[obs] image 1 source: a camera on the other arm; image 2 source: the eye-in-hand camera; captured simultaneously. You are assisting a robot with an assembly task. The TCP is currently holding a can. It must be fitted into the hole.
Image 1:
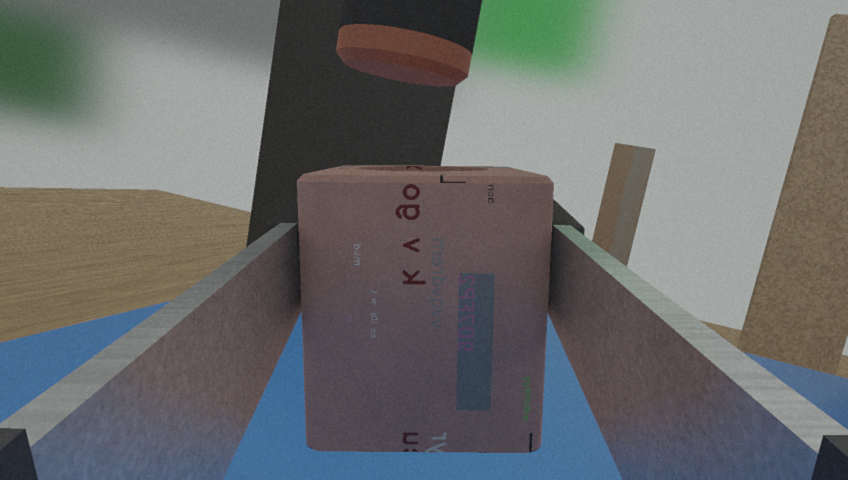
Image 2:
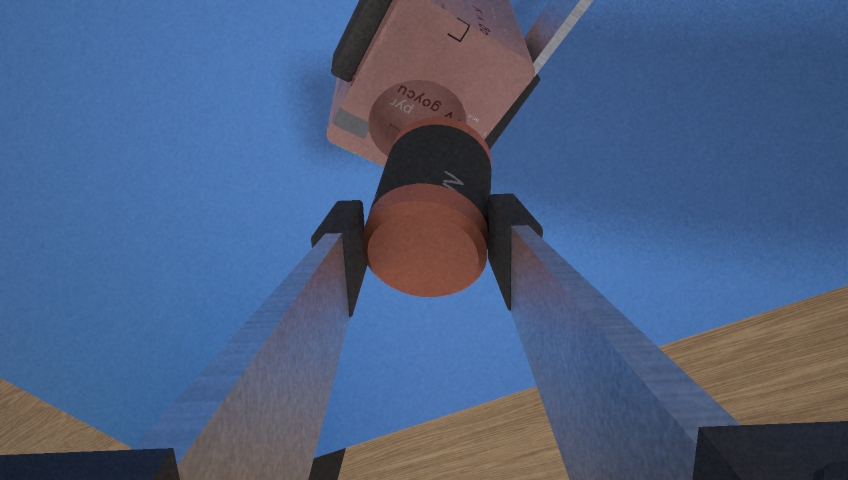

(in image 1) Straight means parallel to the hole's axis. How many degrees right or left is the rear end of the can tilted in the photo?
10° right.
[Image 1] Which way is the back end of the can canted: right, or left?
It's canted right.
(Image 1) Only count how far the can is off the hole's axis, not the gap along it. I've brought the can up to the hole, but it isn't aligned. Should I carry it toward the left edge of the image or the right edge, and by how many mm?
The right edge, 5 mm
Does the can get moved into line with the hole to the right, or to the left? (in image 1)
right
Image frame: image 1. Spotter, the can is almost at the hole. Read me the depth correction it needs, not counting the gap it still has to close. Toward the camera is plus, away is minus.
-5 mm
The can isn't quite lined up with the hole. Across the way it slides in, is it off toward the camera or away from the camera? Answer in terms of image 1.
toward
